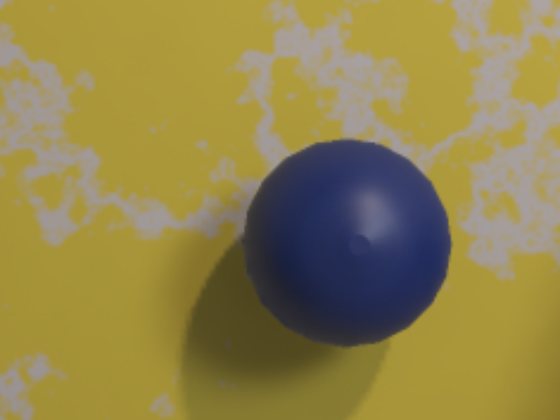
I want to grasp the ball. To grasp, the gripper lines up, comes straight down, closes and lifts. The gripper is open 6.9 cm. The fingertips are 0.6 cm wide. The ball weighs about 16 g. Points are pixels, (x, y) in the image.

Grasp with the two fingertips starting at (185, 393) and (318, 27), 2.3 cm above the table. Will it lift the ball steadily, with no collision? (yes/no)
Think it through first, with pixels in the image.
Way in: clear.
The fingers overlap it by 0.7 cm from their tips.
They meet a corner or a slope.
That's too steep for friction to hold.
Answer: no
